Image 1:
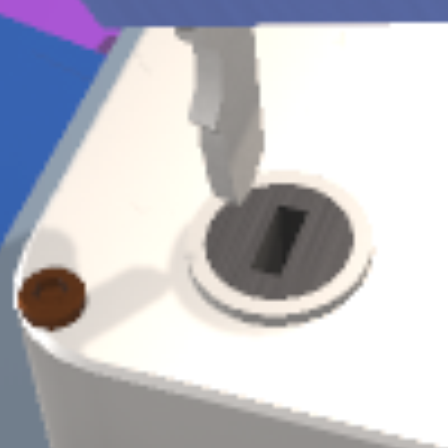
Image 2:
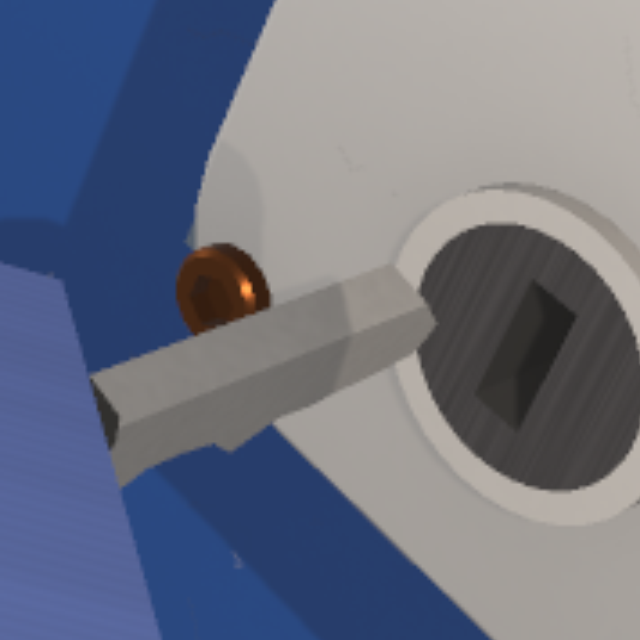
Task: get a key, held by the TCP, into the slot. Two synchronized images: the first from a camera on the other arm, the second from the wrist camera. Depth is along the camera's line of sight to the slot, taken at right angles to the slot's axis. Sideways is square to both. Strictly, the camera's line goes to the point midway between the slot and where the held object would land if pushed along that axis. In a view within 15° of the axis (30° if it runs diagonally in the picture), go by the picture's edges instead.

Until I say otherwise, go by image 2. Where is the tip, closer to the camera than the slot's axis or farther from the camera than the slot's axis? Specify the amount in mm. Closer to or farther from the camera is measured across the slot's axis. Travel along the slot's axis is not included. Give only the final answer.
1.9 mm farther

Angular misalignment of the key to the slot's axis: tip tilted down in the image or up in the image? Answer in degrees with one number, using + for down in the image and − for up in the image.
-0.2

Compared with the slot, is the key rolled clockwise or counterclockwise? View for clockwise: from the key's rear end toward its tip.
clockwise

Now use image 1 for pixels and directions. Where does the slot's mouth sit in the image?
(279, 240)

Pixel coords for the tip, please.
(232, 192)

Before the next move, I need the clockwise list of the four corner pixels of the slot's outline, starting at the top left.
(278, 205), (308, 212), (280, 276), (249, 269)

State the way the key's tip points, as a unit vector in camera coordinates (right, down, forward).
[-0.01, 0.68, 0.73]

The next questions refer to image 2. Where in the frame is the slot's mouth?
(525, 355)

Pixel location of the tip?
(408, 317)

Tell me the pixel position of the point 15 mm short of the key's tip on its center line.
(217, 394)

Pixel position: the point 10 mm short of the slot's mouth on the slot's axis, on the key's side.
(409, 406)

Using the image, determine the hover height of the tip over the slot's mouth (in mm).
5.0

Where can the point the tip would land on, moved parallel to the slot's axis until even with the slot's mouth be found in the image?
(464, 295)

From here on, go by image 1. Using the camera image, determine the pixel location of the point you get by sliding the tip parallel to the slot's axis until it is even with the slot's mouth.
(236, 227)
